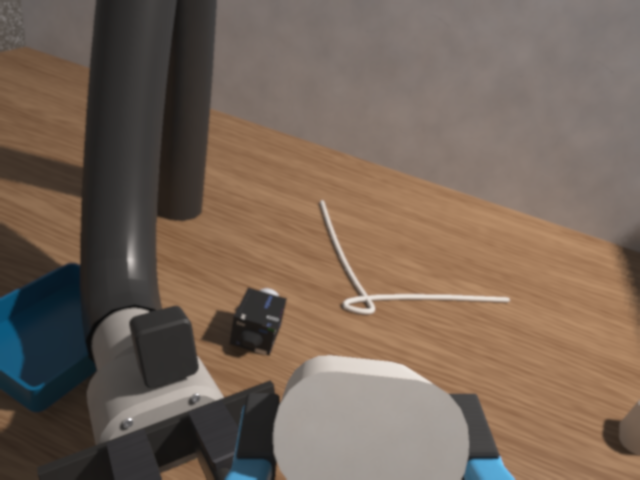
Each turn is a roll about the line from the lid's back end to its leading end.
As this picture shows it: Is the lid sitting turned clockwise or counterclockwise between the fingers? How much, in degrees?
clockwise, 6 degrees
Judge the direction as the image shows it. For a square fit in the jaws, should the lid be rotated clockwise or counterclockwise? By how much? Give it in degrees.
counterclockwise, 6 degrees
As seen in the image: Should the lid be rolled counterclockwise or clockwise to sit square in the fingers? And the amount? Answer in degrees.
counterclockwise, 6 degrees
